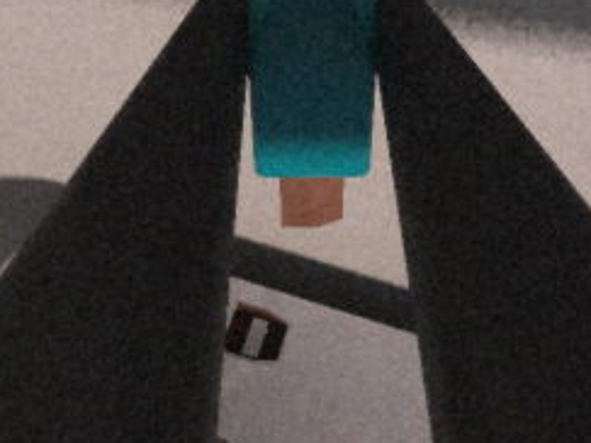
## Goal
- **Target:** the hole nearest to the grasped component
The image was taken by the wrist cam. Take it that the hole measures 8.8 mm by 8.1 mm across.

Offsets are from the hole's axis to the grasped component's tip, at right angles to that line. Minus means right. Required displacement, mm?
3 mm
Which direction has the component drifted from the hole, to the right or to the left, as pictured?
It has drifted to the right.
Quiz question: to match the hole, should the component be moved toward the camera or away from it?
Away from it
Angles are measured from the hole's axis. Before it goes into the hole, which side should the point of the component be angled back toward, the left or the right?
It should be angled back toward the left.
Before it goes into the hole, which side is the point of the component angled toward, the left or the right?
It's angled toward the right.
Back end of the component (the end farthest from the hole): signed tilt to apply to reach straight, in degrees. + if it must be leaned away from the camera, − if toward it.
10°
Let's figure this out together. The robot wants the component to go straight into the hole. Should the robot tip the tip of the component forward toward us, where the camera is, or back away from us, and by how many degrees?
Forward toward us, 10 degrees.
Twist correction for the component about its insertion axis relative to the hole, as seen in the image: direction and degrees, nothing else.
clockwise 15°
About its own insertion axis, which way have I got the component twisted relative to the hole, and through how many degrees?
Counterclockwise, through 15 degrees.
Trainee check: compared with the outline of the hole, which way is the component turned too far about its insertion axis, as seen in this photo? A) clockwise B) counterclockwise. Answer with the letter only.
B
